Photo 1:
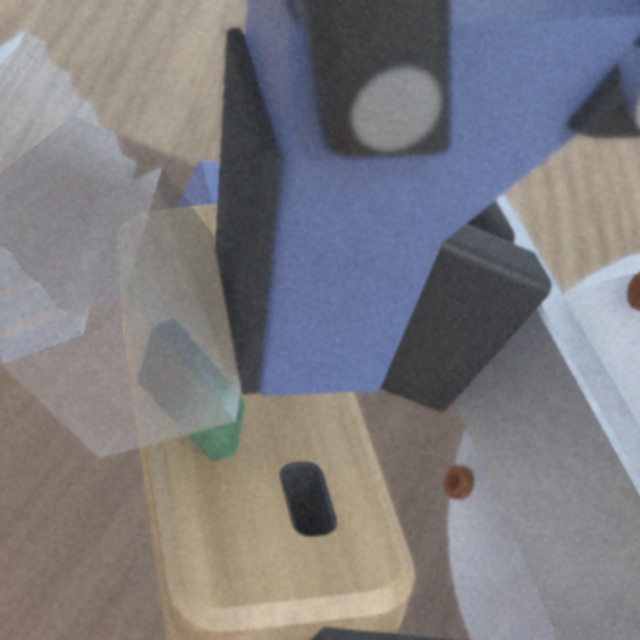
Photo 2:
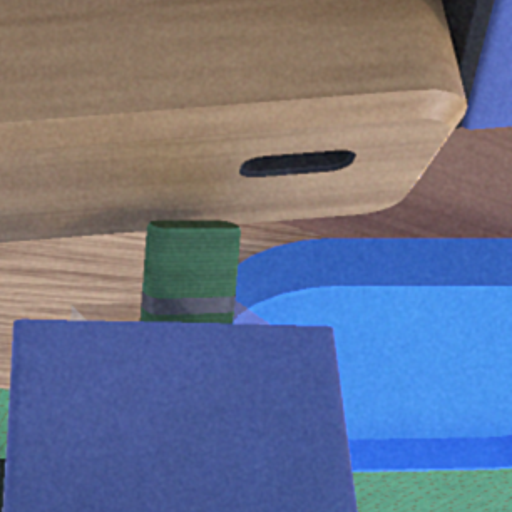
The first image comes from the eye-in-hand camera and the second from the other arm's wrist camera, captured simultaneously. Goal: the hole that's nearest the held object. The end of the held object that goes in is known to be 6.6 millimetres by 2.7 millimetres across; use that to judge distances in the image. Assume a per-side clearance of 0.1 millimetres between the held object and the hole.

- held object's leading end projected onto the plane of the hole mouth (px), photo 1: (227,442)
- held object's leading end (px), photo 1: (228,430)

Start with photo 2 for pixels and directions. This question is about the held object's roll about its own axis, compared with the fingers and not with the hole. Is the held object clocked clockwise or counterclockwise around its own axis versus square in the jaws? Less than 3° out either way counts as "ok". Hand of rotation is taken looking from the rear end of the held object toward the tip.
clockwise
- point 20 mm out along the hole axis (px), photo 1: (336,317)
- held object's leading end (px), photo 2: (194,224)
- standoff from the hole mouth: 2 mm

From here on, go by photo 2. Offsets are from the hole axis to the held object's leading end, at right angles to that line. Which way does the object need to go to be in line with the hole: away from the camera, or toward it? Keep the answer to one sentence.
It needs to go toward the camera.
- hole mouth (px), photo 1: (307,497)
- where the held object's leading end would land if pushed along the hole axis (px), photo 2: (191,201)
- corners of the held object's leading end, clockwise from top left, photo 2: (143,220), (229,219), (246,228), (156,229)

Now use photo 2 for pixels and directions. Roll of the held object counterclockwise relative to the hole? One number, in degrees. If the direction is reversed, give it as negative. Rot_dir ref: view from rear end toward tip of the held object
-18
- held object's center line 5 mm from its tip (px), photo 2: (188,294)

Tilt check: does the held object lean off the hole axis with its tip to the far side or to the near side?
near side

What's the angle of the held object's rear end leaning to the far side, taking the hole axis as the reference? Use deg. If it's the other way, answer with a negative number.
+31
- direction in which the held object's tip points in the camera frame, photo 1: [0.58, 0.59, 0.56]
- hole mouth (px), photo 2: (297,164)

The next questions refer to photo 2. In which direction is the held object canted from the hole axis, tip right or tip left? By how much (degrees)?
13° right

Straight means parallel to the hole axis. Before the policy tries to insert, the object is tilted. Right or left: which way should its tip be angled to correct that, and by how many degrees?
Left, 13 degrees
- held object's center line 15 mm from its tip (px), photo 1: (123,313)

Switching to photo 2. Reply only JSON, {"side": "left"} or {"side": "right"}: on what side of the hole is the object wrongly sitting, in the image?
{"side": "left"}

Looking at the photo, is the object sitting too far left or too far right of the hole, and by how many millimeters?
Too far left, 7 mm

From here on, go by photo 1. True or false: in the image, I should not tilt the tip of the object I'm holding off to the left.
False

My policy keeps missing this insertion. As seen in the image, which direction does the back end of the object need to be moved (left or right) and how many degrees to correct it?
Right, 33 degrees
